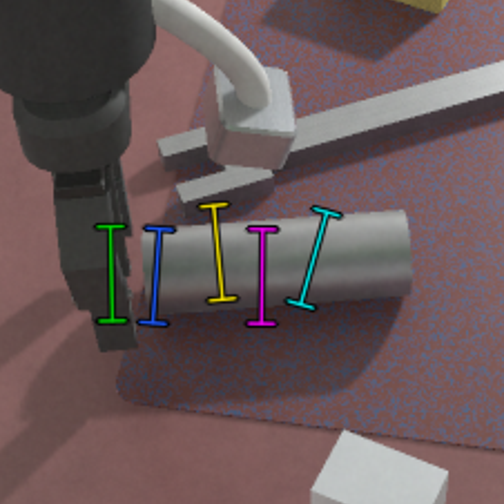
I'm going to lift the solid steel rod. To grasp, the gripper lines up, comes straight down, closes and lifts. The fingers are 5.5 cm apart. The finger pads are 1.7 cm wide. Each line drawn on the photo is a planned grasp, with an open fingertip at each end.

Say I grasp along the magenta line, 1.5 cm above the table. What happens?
It's held firmly, and lifts cleanly.
